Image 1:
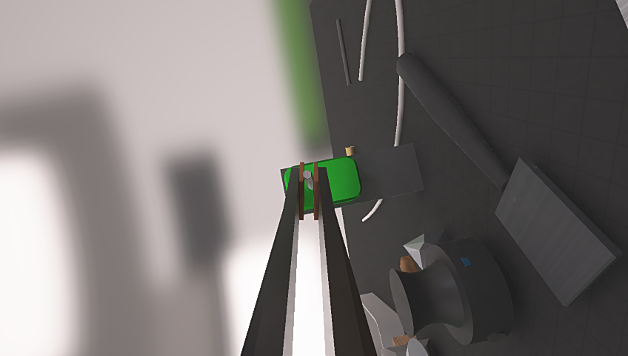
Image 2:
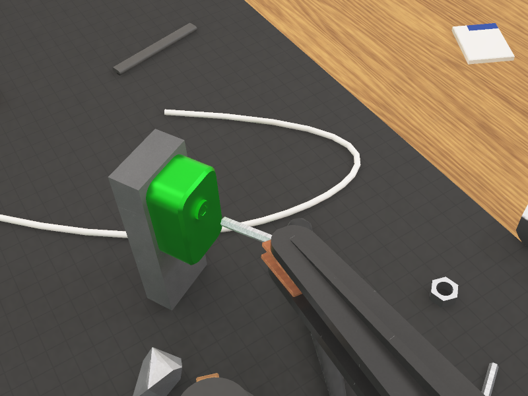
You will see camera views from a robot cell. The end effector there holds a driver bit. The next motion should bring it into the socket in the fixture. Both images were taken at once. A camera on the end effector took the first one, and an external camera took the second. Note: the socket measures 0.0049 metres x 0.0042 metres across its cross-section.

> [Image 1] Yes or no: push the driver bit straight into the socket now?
No. Tilt the driver bit's rear end 3° right, pivoting on its leading end. Turn it 11° counterclockwise, as seen from its rear end. Shift the driver bit 1 mm toward the top of the picture. Then guide it straight in.
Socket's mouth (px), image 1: (311, 186)
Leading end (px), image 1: (312, 186)
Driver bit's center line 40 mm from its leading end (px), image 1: (308, 177)
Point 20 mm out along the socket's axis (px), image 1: (311, 182)
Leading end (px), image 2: (222, 221)
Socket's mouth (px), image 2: (203, 210)
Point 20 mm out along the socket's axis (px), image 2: (243, 227)
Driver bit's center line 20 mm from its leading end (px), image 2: (263, 237)
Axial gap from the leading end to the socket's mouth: 10 mm
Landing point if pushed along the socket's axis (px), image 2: (202, 212)
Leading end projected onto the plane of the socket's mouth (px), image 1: (311, 188)
